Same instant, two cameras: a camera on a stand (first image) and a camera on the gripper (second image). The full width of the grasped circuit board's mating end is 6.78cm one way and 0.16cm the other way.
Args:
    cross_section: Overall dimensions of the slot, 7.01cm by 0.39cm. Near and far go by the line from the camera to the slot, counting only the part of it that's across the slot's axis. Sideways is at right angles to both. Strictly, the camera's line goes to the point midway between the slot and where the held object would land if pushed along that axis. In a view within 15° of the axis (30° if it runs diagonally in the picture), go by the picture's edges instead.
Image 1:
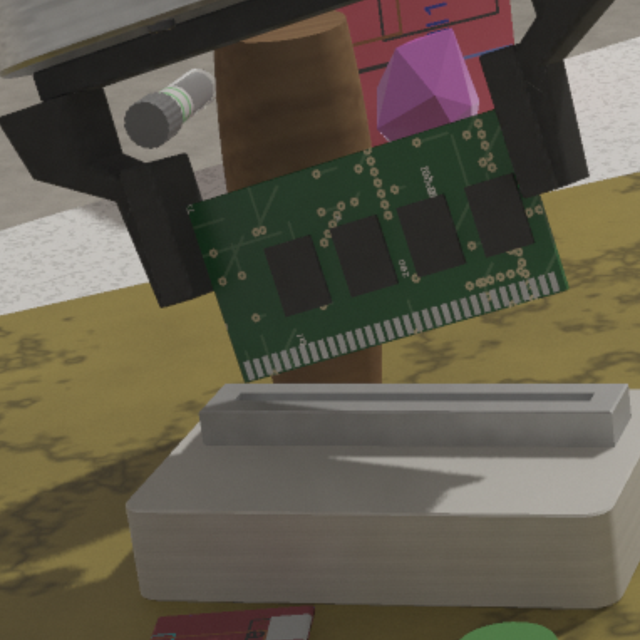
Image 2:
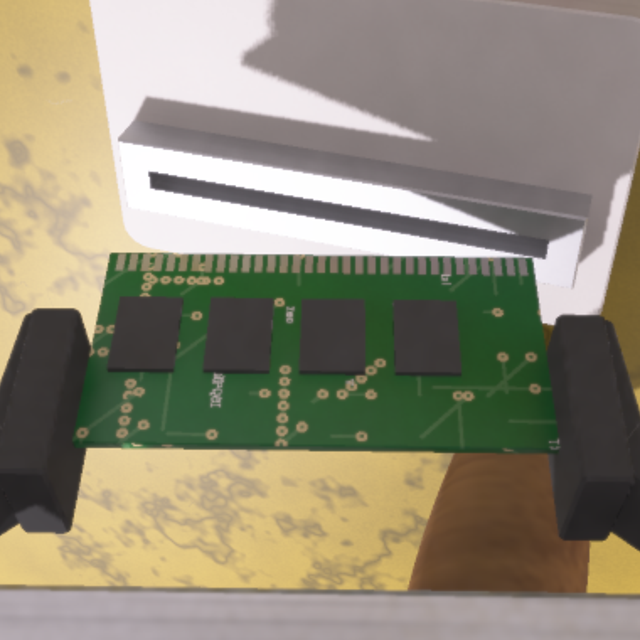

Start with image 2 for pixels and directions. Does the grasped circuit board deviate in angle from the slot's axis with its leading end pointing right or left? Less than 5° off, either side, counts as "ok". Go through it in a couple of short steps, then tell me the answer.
Leading end at (321, 257)
30 mm back along its center line: (316, 415)
If it were straight, that would be at (258, 382)
The difference has a component of 67.4 px right
At about 7.08 px/mm, that's 67.4 / 7.08 = 9.5 mm
Its rear end leans asin(9.5 / 30) = 18° that way, so its leading end points left
So: left
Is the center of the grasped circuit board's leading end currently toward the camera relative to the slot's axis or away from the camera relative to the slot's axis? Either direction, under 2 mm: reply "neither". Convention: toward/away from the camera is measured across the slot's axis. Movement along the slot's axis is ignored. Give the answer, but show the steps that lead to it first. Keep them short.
Image 2: leading end at (321, 257), slot at (339, 213)
Image 1: leading end at (404, 337), slot at (412, 397)
Let g be the gap along the axis, d the offset away from image 2's camera, and s the offset to the right in image 2
s ≈ 0.5 mm
In image 2 it looks 7.6 mm out along the axis: 0.62 g + 0.79 d = 7.6
In image 1 it looks 11.2 mm out along the axis: 0.93 g + 0.28 d + 0.23 s = 11.2
Solving: g = 11.8 mm, d = 0.3 mm
So: neither
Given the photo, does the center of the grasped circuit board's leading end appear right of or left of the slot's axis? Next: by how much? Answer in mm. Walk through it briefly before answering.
Leading end at (321, 257), slot at (339, 213)
Gap along the axis ≈ 11.8 mm
Pushed straight in, it lands at (341, 216)
Its miss has a component of 3.0 px right
Scale that way ≈ 5.9 px/mm
Offset = 3.0 / 5.9 = 0.5 mm
So: right, 0.5 mm
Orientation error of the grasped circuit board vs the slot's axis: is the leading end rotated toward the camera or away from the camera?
toward
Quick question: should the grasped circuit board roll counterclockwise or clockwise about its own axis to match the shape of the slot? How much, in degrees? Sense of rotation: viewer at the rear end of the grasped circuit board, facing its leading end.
counterclockwise, 1°
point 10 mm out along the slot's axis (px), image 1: (405, 347)
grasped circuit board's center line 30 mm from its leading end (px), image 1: (354, 183)
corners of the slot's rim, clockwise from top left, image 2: (147, 170), (549, 240), (545, 259), (150, 189)
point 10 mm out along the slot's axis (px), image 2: (322, 247)
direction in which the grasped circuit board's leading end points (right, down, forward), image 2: [0.01, -0.78, 0.63]
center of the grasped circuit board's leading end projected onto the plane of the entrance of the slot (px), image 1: (411, 395)
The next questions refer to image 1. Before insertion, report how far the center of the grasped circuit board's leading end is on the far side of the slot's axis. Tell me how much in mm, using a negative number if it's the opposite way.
0.7
